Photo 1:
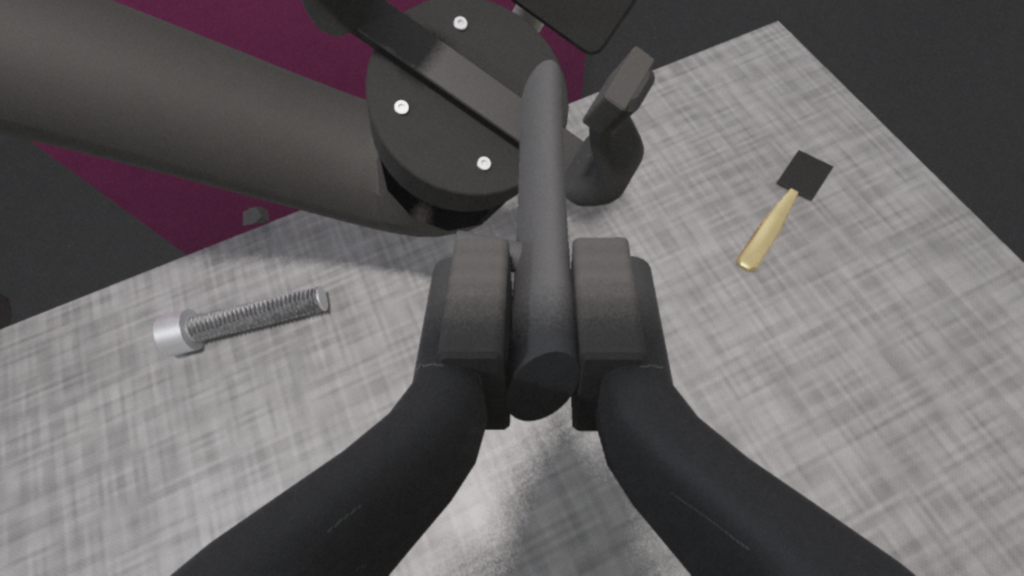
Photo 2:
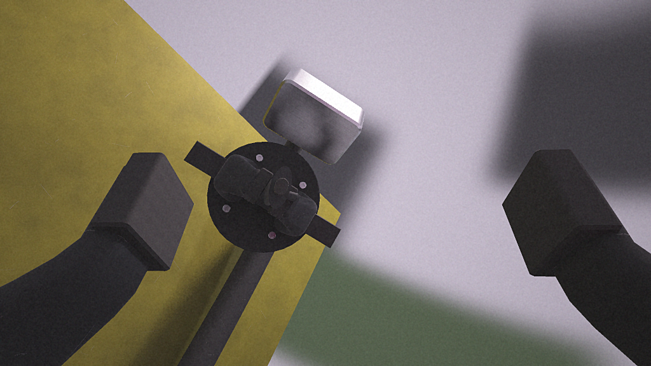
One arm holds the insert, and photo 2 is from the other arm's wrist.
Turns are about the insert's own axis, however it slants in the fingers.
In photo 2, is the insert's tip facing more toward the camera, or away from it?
Toward

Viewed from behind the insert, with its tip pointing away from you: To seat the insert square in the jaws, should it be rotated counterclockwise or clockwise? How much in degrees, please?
Counterclockwise, 15 deg

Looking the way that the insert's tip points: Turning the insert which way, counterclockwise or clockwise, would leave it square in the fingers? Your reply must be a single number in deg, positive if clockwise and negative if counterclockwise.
-15

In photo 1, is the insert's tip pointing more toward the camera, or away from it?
Away
